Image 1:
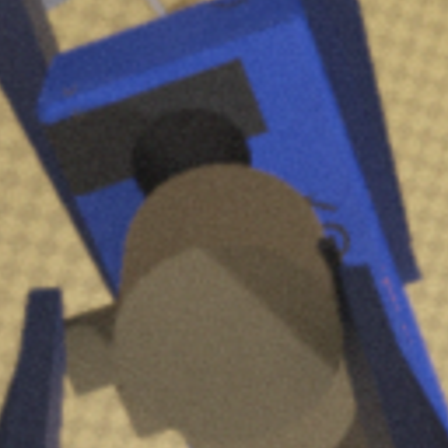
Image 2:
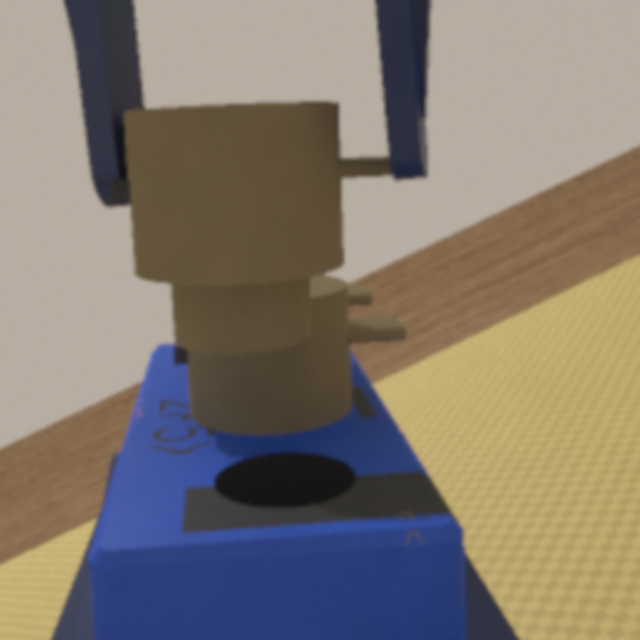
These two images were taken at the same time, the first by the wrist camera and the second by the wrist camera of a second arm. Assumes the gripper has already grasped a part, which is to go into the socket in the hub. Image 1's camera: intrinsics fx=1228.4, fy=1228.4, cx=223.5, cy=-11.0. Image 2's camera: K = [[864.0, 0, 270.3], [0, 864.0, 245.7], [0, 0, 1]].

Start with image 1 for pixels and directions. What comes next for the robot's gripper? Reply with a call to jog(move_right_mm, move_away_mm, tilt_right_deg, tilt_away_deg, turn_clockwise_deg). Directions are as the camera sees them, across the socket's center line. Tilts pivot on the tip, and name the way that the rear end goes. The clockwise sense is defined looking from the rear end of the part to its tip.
jog(-5.3, 0.1, 0, 0, 0)
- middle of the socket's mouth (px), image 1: x=192, y=163
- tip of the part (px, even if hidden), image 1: x=224, y=222
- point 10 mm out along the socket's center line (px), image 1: x=191, y=190
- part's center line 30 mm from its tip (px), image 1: x=227, y=329
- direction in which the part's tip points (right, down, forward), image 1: [-0.01, -0.31, 0.95]
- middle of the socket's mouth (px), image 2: x=285, y=478
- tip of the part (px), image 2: x=243, y=337
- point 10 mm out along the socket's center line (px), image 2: x=281, y=413
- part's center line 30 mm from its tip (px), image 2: x=233, y=133
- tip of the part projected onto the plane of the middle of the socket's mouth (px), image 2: x=250, y=475
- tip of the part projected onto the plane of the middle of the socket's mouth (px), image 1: x=222, y=162
